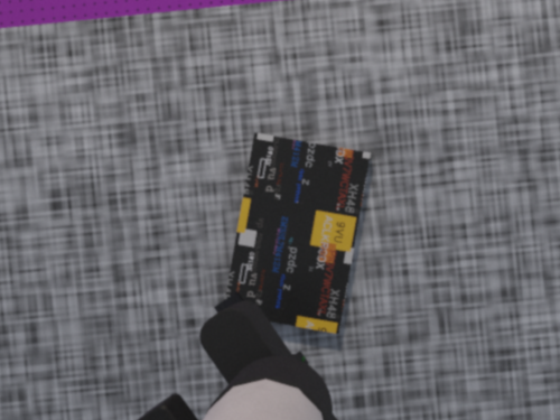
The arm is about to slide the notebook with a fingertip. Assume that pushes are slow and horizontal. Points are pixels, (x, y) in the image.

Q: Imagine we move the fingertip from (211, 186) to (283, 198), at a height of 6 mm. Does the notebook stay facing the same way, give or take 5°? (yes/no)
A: no
